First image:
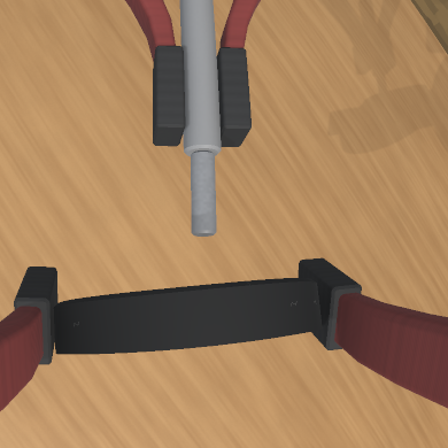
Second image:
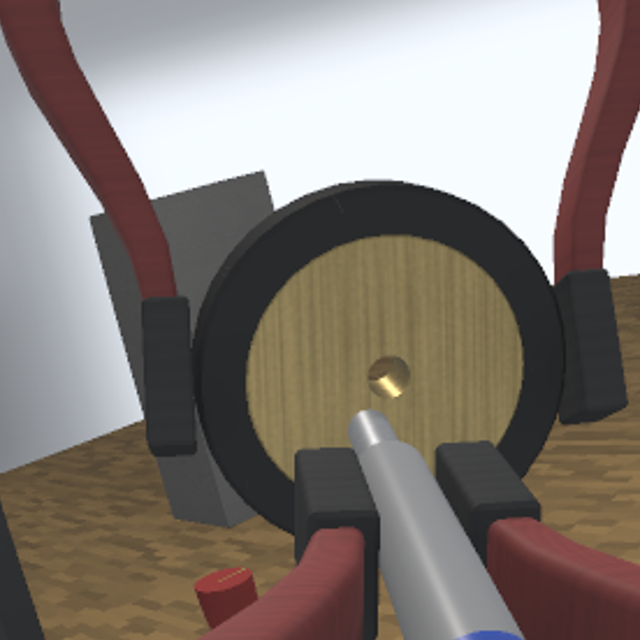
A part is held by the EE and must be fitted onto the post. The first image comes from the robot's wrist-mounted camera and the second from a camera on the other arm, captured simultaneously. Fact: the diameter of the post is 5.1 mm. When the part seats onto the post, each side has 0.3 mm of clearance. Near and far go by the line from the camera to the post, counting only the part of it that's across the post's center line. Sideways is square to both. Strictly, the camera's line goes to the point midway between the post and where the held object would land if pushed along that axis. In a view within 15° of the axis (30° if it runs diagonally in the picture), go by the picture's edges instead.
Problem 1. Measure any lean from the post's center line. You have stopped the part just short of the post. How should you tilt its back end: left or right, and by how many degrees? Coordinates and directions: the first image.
Left, 5°
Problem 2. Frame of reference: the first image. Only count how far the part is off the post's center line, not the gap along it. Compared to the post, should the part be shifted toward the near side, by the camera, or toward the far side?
Toward the far side, 3.8 mm.
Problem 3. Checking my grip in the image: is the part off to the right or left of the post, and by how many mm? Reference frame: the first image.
Left, 3.8 mm
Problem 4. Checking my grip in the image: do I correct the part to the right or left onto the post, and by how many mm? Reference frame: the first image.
Right, 3.8 mm
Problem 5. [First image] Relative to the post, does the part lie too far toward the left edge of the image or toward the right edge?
It lies too far toward the left edge.
